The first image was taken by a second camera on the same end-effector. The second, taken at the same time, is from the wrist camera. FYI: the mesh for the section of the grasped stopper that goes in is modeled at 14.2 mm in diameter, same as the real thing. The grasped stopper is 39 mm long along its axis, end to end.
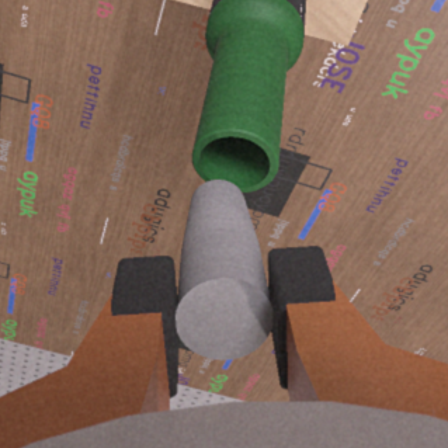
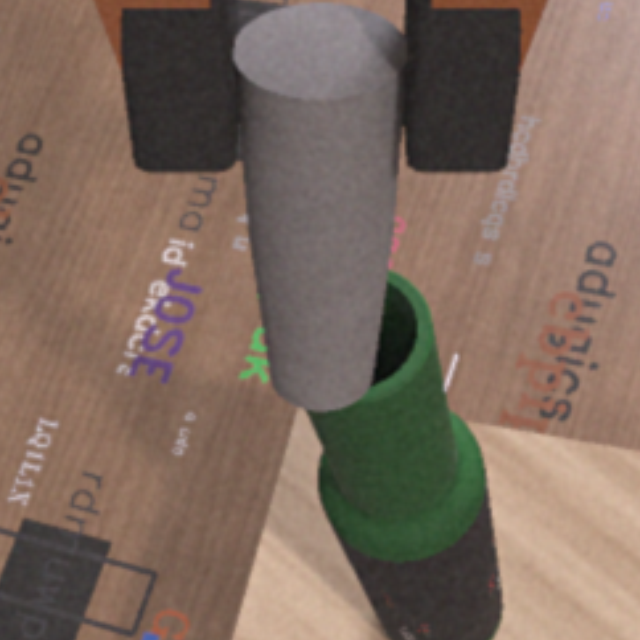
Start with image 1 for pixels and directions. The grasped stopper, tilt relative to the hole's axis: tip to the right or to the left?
left
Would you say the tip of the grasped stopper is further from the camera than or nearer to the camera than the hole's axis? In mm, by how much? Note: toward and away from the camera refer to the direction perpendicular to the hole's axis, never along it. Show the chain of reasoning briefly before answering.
Image 1: tip at (217, 204), hole at (234, 163)
Image 2: tip at (320, 373), hole at (355, 332)
Let g be the gap along the axis, d the offset away from image 1's camera, and s the offset to the right in image 1
s ≈ -2.0 mm
In image 1 it looks 8.9 mm out along the axis: 0.69 g + 0.72 d + 0.01 s = 8.9
In image 2 it looks -3.2 mm out along the axis: 0.48 g - 0.8 d - 0.35 s = -3.2
Solving: g = 4.8 mm, d = 7.8 mm
=> further, 7.8 mm
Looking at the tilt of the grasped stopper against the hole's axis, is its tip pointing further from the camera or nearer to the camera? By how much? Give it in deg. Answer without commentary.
further, 21°
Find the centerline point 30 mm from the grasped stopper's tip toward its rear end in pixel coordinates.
(222, 287)
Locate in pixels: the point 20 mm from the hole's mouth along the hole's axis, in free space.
(222, 238)
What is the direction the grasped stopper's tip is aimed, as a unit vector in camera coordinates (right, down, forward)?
[-0.04, -0.37, 0.93]
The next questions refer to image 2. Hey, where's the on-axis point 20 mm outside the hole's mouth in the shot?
(326, 239)
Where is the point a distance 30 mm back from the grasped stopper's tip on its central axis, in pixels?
(320, 136)
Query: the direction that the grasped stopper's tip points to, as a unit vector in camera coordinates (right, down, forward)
[0.00, 0.61, 0.79]
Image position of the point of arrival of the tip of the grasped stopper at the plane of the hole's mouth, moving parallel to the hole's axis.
(328, 392)
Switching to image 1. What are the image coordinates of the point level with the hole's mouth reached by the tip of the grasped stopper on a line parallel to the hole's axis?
(220, 187)
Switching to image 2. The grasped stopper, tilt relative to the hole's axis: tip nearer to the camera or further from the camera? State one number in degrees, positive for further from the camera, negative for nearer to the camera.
-16
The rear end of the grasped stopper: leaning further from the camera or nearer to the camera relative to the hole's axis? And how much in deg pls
further, 16°
